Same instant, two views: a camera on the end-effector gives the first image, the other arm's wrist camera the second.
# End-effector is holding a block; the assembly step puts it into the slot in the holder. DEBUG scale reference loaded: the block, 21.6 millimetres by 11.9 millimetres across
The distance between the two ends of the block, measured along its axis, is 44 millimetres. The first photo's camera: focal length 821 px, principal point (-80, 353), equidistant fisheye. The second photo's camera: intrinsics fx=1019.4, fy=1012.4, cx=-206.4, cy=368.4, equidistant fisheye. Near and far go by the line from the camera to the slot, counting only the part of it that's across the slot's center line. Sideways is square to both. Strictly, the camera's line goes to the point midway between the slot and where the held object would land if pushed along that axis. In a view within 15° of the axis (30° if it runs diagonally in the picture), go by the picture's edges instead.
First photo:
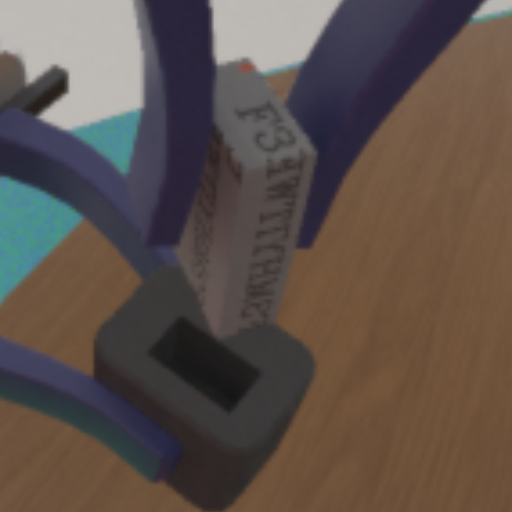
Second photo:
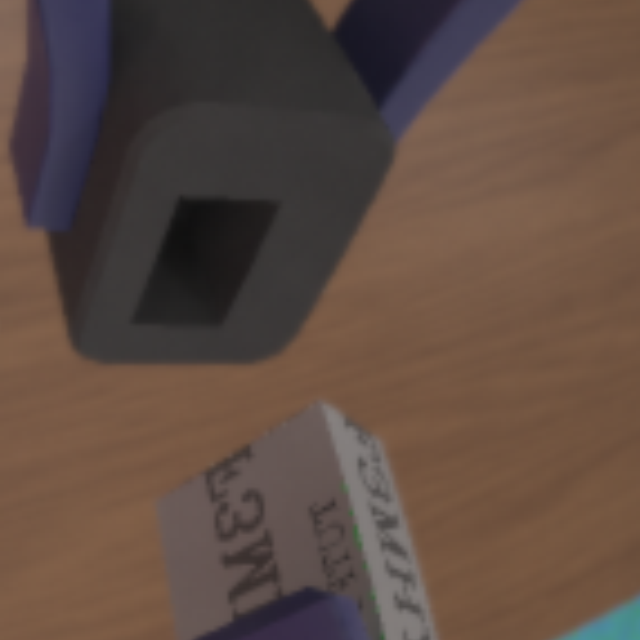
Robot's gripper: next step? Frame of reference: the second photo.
Tilt the block's rear end 3 degrees to the far side, pivoting on its leading end. Roll it 32 degrees counterclockwise, as seen from its rear end. Then guide it straight in.
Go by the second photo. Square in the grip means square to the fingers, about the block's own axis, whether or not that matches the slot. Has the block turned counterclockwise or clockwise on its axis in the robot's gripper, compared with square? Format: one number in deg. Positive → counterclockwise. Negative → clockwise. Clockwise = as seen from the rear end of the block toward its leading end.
10
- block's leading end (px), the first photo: (223, 284)
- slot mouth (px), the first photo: (204, 363)
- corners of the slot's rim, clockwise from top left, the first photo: (180, 315), (263, 373), (229, 414), (145, 353)
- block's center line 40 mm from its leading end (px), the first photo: (244, 129)
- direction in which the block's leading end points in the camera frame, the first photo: [0.21, 0.50, 0.84]
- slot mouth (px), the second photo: (203, 266)
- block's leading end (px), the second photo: (267, 468)
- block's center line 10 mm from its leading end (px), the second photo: (287, 553)
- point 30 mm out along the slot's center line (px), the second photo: (268, 486)
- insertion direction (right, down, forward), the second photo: [0.00, -0.81, 0.59]
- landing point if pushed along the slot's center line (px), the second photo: (205, 264)
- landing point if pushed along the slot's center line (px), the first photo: (203, 361)
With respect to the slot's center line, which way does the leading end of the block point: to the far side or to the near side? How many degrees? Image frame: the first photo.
far side, 1 degree
